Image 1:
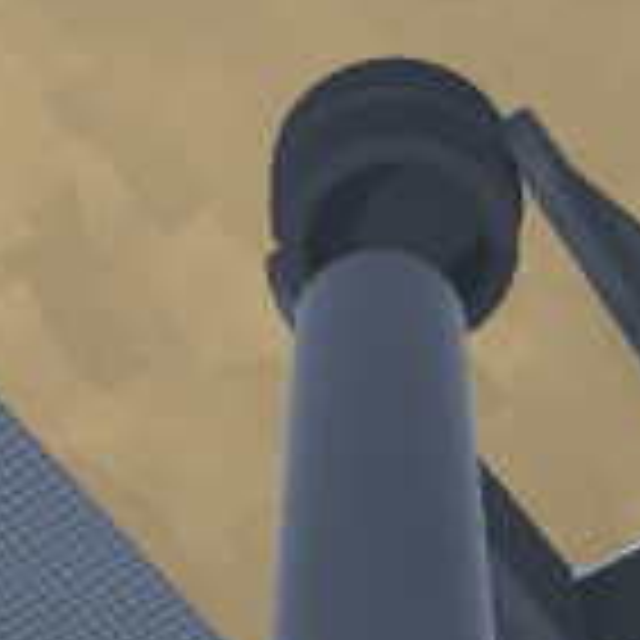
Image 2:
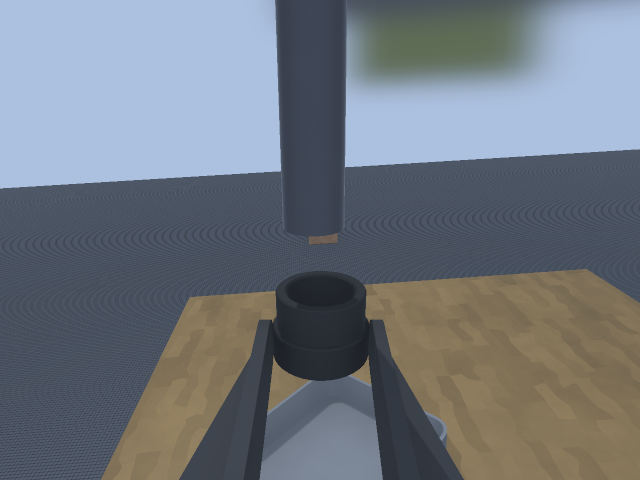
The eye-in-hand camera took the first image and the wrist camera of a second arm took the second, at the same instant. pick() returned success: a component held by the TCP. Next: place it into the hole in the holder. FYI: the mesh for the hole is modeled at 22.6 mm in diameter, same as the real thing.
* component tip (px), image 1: (379, 327)
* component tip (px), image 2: (313, 226)
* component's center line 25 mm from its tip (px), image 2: (312, 145)
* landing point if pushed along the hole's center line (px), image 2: (313, 286)
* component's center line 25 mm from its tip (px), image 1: (380, 437)
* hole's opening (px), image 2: (320, 289)
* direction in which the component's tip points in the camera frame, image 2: [0.01, 0.95, 0.32]
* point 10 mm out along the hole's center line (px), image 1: (402, 286)
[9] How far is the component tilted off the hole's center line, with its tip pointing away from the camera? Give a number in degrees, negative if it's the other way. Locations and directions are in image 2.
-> -1
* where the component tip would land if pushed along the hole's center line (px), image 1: (376, 248)
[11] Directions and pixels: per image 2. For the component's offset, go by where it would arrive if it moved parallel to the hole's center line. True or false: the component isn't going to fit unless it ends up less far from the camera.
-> True
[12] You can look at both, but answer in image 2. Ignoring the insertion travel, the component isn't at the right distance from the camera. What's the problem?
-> It's too far from the camera.
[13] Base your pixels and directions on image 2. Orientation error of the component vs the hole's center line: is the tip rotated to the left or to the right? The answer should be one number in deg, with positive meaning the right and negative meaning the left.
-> 0
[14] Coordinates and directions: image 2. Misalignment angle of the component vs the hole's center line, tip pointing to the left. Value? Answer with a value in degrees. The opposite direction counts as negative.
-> 0
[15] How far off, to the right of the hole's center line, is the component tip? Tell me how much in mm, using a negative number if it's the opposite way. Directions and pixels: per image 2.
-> -2.3
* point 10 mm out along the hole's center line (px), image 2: (321, 260)
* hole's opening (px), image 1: (399, 250)
